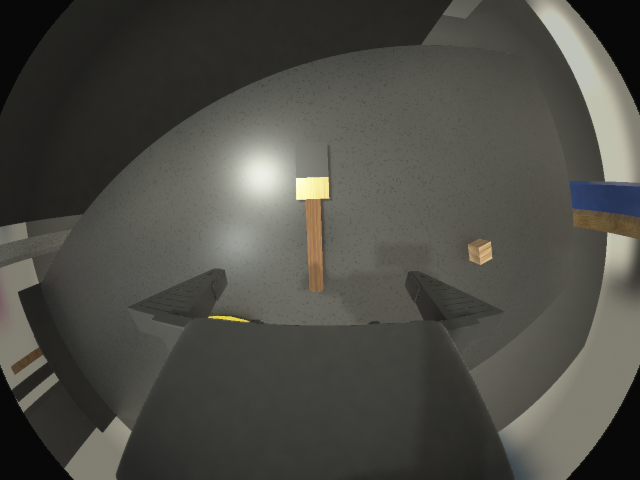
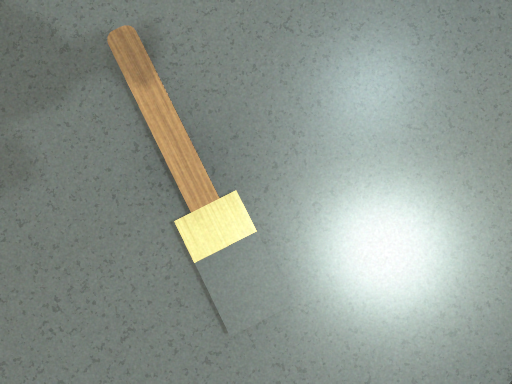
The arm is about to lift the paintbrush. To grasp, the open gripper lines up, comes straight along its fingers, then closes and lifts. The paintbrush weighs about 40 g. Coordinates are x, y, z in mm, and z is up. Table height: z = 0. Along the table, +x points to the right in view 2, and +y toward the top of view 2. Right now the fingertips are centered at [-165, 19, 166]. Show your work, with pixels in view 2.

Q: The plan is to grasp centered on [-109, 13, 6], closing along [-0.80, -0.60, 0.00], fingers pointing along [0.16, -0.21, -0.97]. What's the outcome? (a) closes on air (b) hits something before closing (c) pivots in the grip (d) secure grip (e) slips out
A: Open fingertips: [194, 199] and [327, 101]
Their height above the table: 6 mm
Way in: a finger hits the paintbrush at [185, 192].
Answer: b
